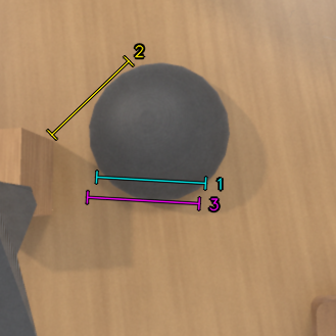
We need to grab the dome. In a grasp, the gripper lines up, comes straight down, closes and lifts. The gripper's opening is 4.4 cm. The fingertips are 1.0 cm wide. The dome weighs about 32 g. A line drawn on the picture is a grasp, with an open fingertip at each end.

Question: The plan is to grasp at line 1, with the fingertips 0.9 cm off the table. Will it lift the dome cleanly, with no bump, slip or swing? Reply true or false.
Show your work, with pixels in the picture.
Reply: Open fingertips: [96, 177] and [205, 183]
Way in: a finger hits the dome at [206, 170].
Answer: false
